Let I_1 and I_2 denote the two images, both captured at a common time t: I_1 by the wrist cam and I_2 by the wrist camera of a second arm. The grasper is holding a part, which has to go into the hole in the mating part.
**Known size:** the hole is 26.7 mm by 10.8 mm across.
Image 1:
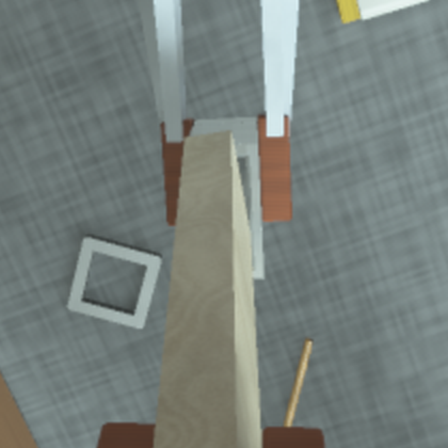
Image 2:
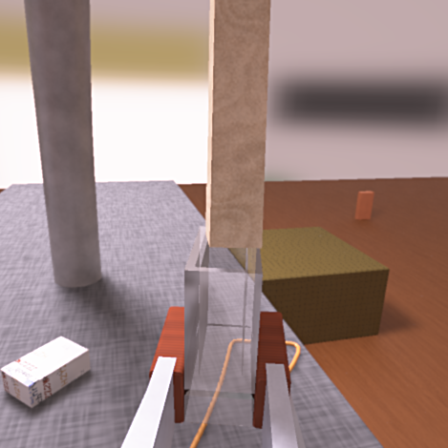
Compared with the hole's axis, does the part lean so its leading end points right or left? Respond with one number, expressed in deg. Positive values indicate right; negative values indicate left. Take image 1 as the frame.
-1.6
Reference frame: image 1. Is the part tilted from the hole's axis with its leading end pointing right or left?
left
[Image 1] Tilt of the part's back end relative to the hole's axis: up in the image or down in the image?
down
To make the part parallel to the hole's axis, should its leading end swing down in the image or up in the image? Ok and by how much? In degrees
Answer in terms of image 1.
12.0° down
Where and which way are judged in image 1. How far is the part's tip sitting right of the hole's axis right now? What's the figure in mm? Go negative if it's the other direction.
-1.5
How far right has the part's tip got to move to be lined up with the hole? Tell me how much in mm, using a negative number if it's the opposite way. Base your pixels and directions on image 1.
1.5
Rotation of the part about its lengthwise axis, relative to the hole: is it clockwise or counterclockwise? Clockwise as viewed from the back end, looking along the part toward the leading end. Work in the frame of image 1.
counterclockwise
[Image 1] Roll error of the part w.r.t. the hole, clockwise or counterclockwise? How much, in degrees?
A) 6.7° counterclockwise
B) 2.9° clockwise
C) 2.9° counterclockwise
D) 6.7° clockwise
A
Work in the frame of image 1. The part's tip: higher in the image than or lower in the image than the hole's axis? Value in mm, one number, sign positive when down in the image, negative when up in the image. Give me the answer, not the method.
-7.6
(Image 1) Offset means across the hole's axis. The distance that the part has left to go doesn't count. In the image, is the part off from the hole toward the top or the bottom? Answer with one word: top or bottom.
top
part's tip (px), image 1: [218, 187]
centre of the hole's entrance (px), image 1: [225, 214]
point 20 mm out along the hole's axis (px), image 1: [222, 237]
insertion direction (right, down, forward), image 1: [0.04, -0.32, 0.94]
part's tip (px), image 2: [229, 239]
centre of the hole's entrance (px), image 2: [226, 246]
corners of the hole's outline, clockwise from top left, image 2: [209, 229], [247, 231], [248, 267], [199, 265]
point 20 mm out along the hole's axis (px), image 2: [229, 167]
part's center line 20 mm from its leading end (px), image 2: [232, 152]
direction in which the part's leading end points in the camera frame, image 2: [-0.02, 0.99, 0.12]
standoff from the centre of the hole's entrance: 4.5 mm
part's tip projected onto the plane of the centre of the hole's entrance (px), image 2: [229, 257]
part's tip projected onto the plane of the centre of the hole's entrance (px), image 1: [219, 182]
